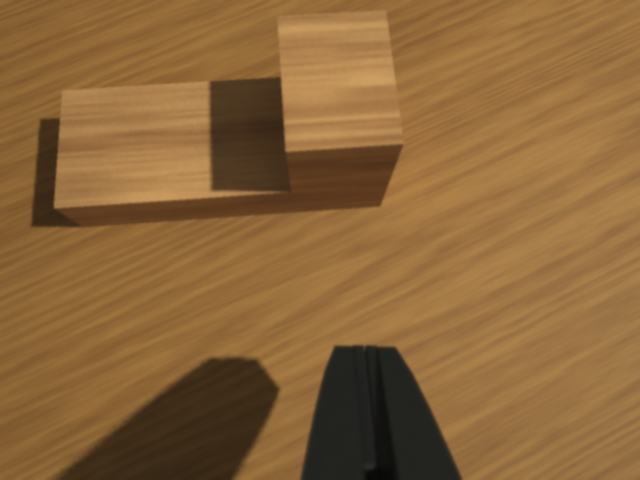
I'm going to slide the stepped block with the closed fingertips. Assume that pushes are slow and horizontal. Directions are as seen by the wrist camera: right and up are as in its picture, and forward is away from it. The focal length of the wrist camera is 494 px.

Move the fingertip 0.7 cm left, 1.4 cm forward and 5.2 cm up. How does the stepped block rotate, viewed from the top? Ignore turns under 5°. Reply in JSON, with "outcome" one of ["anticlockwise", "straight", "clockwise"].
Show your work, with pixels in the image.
The push goes from (363, 364) to (327, 138).
In the image, it goes mostly up.
The center of mass is at (255, 138). Projected to the push's height, it's at (246, 102).
The push's line passes right of the center of mass.
Pushing up, right of the center of mass, turns it counterclockwise.
Answer: {"outcome": "anticlockwise"}
